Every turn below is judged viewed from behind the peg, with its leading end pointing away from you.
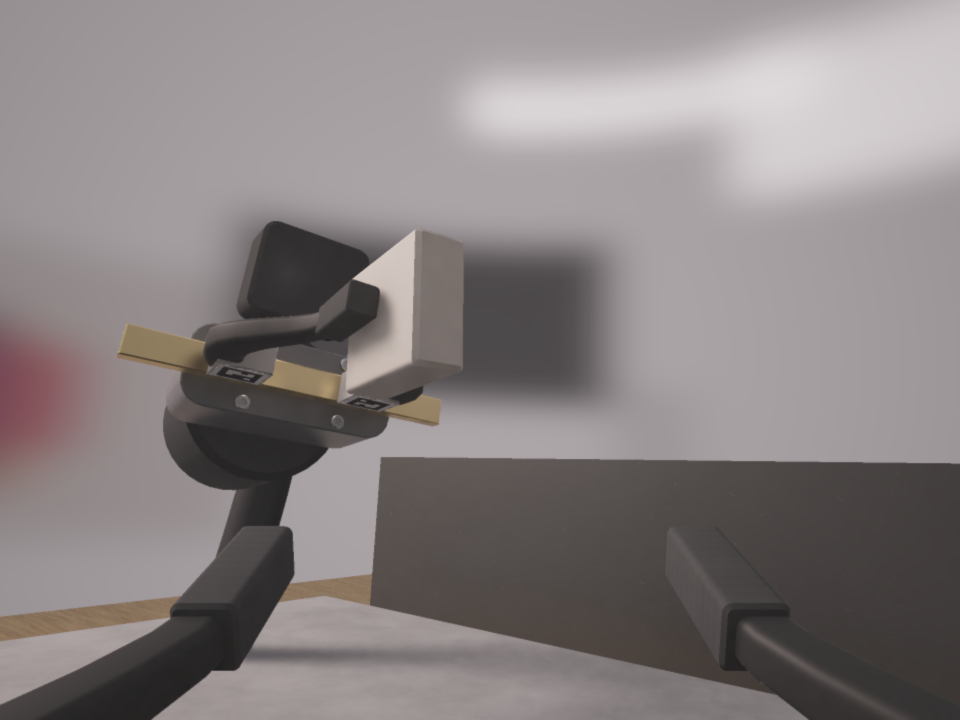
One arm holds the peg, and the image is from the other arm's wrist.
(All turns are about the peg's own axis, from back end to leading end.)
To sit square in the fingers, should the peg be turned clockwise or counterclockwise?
counterclockwise
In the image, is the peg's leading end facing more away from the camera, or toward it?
toward
